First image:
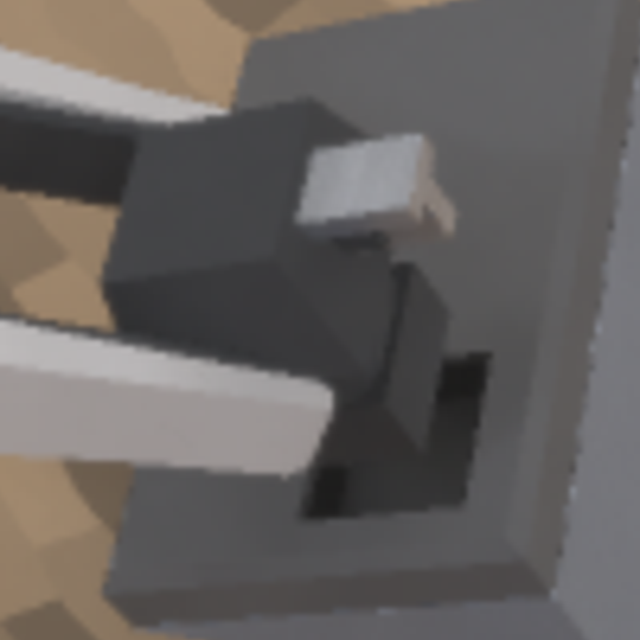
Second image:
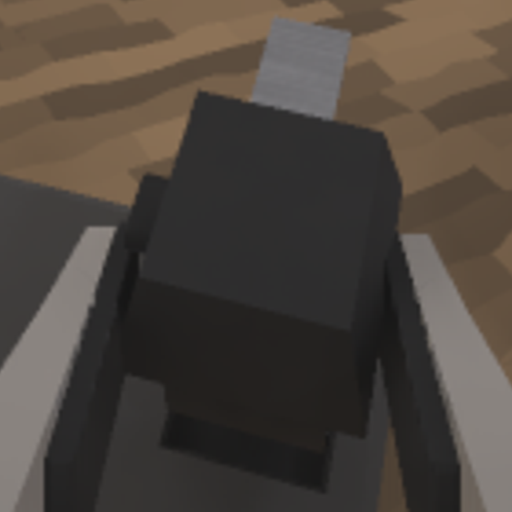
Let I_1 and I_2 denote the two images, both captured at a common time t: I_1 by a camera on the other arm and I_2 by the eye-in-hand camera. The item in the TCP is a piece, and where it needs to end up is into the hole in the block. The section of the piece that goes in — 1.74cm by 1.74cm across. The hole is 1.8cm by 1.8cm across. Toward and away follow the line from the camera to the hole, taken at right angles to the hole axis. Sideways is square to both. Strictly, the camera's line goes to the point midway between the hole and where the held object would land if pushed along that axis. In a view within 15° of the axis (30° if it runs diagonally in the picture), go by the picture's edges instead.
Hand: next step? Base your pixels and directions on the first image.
It's lined up and straight, so push it straight in.

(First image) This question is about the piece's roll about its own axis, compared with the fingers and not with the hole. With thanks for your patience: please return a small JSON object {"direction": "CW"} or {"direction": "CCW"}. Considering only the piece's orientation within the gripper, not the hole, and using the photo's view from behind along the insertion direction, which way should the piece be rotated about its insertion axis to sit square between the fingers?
{"direction": "CCW"}

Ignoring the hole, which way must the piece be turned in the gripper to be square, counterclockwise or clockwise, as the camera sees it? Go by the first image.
It must be turned counterclockwise in the gripper.
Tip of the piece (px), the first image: (364, 395)
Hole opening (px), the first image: (394, 436)
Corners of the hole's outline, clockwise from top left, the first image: (334, 375), (485, 356), (459, 501), (303, 516)
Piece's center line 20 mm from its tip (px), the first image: (275, 280)
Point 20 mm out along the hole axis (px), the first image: (308, 326)
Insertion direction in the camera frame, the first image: [0.49, 0.61, 0.63]
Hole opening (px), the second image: (261, 377)
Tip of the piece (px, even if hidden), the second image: (262, 349)
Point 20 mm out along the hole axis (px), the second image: (263, 304)
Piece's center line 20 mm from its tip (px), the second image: (265, 270)
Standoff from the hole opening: 7.6 mm
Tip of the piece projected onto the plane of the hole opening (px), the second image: (261, 375)
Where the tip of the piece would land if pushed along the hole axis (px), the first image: (396, 436)
